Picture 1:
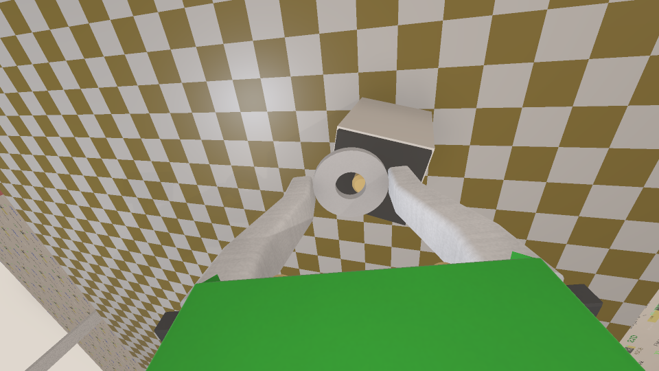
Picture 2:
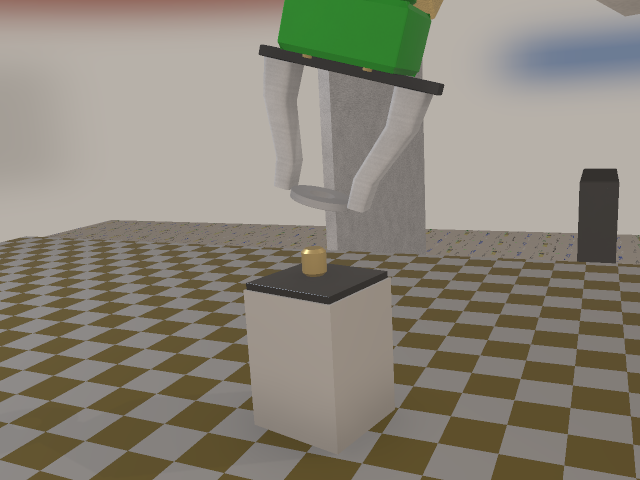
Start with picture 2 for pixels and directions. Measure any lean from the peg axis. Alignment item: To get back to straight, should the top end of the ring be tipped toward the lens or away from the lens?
The top end should be tipped 6° away from the lens.
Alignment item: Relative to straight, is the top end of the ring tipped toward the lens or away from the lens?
The top end is tipped 6° toward the lens.
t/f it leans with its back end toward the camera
true
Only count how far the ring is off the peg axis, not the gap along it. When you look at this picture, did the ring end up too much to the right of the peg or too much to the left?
right
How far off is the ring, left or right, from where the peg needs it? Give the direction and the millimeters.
5.8 mm right
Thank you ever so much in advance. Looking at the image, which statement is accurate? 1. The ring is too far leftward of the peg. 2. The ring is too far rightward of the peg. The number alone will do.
2
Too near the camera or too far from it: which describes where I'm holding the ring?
Too far from it.
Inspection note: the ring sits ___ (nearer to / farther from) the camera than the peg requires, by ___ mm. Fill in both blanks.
Farther from, 15.2 mm
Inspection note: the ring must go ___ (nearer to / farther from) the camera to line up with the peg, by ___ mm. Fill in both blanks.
Nearer to, 15.2 mm
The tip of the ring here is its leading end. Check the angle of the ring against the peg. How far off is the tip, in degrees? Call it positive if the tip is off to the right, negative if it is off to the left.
-15°
